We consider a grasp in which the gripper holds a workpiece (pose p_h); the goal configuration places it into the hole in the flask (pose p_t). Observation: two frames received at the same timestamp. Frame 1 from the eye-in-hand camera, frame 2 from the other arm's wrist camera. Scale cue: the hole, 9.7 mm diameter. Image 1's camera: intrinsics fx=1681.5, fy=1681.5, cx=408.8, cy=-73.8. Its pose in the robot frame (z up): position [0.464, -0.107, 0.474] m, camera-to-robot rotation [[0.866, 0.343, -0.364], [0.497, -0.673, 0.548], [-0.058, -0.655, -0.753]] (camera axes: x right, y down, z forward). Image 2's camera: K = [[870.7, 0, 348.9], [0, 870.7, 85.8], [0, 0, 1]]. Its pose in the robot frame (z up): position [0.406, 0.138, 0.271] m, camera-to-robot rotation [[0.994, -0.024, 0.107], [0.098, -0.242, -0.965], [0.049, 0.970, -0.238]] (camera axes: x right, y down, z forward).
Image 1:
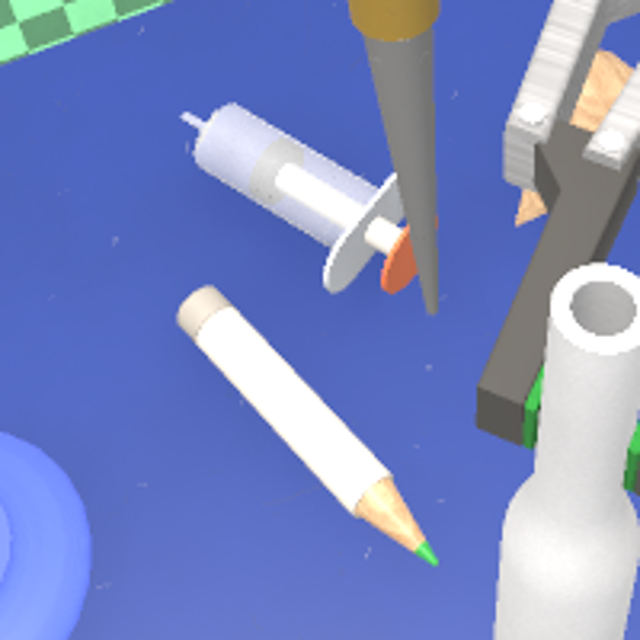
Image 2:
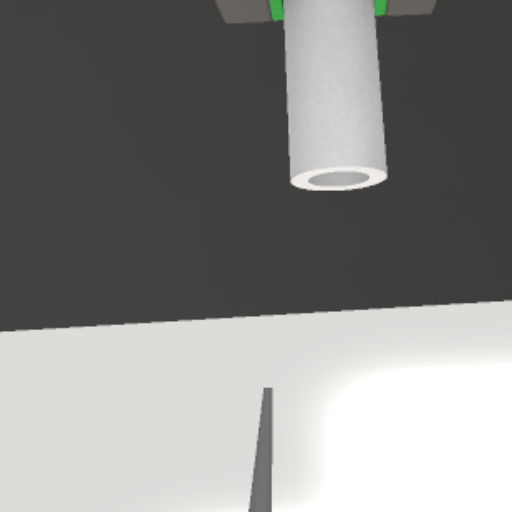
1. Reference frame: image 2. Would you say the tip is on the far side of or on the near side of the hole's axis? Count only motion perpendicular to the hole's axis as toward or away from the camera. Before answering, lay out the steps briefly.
Image 2: tip at (268, 387), hole at (339, 179)
Image 1: tip at (432, 309), hole at (603, 307)
Let g be the gap along the axis, d the offset away from image 2's camera, and s the offset to the right in image 2
s ≈ -13.2 mm
In image 2 it looks 35.6 mm out along the axis: 0.97 g + 0.24 d + 0.01 s = 35.6
In image 1 it looks -3.7 mm out along the axis: 0.56 g - 0.79 d - 0.23 s = -3.7
Solving: g = 29.5 mm, d = 29.5 mm
Final answer: Far side

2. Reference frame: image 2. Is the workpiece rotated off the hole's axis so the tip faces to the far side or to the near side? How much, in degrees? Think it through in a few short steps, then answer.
If it were straight, the workpiece would be seen about 89° from end-on
It's seen about 89° from end-on
Its rear end leans 89 - 89 = 0°
Final answer: 0 deg

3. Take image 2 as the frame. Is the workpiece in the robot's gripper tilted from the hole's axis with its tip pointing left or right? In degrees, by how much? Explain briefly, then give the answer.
Tip at (268, 387)
10 mm back along its center line: (264, 449)
If it were straight, that would be at (269, 449)
The difference has a component of 5.6 px left
At about 5.85 px/mm, that's 5.6 / 5.85 = 1.0 mm
Its rear end leans asin(1.0 / 10) = 6° that way, so its tip points right
Final answer: Right, 6 deg

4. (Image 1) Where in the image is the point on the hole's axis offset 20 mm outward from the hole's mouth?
(614, 224)

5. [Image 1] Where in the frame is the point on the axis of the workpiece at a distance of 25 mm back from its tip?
(416, 177)

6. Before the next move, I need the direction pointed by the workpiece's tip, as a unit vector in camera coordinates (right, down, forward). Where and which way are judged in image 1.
[0.08, 0.75, 0.65]

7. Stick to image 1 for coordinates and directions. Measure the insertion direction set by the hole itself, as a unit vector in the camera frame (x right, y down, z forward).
[0.00, 0.73, 0.69]

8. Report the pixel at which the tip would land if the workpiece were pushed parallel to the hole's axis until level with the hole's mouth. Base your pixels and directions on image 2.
(263, 221)

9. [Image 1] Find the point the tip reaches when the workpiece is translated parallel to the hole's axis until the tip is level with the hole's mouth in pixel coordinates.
(430, 432)

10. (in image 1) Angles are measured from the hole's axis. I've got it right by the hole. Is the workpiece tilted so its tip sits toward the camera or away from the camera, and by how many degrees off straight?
Tip toward the camera, 2°

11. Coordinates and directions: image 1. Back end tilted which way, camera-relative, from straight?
Away from the camera.
